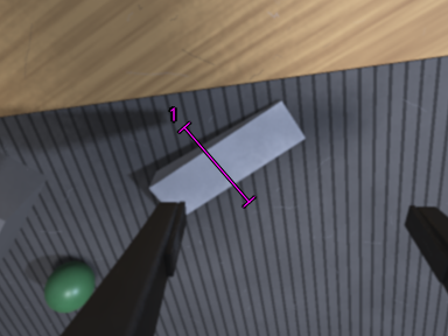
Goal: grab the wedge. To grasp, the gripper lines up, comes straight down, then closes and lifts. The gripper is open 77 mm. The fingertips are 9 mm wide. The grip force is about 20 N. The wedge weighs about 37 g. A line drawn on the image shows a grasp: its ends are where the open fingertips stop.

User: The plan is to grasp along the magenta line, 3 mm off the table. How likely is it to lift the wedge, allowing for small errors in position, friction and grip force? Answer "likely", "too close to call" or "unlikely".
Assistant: likely
